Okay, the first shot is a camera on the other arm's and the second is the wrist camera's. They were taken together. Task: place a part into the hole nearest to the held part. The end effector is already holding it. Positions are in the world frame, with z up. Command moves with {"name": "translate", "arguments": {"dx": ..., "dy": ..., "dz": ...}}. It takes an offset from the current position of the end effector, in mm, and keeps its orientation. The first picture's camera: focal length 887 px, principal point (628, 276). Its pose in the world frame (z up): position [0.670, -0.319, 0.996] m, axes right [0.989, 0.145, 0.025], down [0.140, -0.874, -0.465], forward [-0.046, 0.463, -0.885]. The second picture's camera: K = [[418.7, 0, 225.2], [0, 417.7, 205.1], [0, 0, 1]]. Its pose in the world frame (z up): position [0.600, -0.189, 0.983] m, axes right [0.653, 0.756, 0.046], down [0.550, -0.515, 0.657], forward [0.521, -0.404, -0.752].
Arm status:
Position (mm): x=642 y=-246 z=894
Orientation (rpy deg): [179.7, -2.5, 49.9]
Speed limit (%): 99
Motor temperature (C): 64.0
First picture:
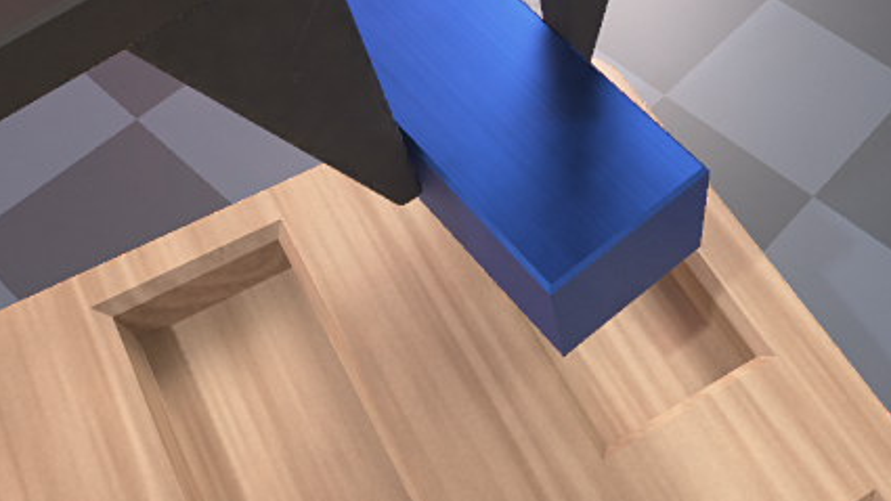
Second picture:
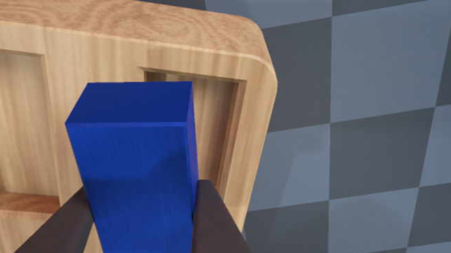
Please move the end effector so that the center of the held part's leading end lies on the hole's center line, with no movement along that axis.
{"name": "translate", "arguments": {"dx": 12, "dy": -1, "dz": 0}}
